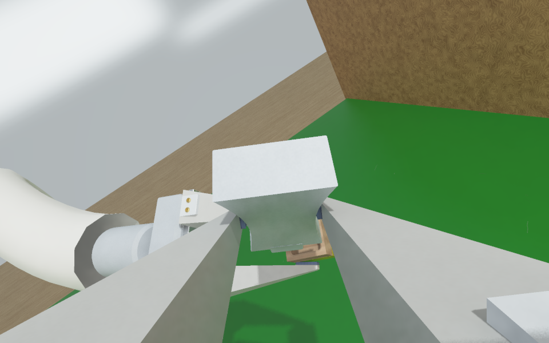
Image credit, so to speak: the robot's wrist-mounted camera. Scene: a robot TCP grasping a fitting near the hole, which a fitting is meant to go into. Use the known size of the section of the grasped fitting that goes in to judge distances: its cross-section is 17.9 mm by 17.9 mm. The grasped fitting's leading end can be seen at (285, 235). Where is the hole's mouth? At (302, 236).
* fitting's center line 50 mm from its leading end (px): (279, 204)
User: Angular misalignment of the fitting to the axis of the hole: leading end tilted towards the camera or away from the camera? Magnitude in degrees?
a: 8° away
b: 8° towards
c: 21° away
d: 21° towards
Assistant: c
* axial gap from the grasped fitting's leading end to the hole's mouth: 2.49 cm
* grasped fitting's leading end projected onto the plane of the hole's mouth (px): (303, 240)
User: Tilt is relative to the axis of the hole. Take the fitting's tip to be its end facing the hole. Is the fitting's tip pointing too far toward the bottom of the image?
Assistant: Yes
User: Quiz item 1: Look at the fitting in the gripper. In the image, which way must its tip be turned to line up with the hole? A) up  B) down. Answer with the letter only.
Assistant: A
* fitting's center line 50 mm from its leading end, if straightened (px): (232, 219)
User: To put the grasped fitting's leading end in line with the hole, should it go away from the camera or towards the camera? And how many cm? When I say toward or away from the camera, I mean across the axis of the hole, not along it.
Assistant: away, 0.10 cm
